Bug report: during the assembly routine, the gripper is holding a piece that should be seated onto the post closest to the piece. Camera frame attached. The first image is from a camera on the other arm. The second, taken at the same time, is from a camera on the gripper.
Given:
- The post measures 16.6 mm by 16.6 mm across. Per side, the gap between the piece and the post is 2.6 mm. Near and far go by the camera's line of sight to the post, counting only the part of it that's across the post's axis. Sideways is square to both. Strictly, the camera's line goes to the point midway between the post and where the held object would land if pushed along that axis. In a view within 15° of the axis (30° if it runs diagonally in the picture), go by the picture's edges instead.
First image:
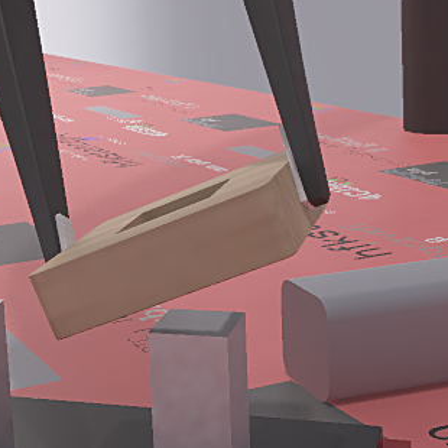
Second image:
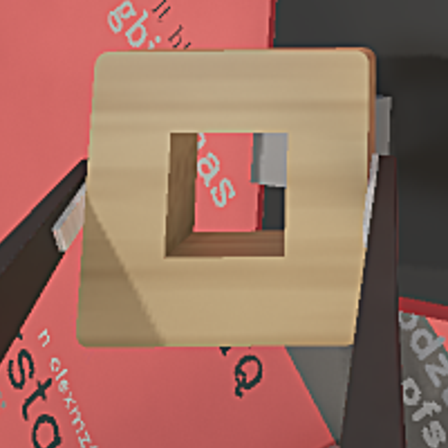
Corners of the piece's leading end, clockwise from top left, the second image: [131, 48], [375, 47], [373, 308], [115, 311]
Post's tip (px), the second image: [282, 148]
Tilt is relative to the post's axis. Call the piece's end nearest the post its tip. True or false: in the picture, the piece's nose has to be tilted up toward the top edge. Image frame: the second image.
False
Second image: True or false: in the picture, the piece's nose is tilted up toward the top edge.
True
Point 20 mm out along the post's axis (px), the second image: [221, 165]
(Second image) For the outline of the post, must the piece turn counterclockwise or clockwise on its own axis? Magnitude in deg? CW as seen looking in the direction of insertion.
1 deg clockwise
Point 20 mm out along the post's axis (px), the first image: [193, 228]
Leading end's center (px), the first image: [200, 266]
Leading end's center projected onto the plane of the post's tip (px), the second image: [281, 165]
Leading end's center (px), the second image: [249, 175]
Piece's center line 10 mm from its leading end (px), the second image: [233, 188]
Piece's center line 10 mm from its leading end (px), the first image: [181, 223]
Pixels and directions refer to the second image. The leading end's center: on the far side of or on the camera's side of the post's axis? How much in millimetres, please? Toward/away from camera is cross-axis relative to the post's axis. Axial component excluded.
1.4 mm to the far side
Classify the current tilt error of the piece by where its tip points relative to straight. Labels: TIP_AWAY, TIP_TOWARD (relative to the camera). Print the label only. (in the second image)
TIP_AWAY
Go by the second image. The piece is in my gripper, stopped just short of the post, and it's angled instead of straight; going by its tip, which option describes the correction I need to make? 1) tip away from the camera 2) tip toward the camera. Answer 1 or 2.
2
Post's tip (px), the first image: [197, 322]
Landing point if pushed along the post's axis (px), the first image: [202, 316]
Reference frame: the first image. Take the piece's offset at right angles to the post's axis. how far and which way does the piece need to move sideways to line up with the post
1.1 mm left
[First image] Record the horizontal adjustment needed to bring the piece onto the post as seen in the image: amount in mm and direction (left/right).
1.1 mm left
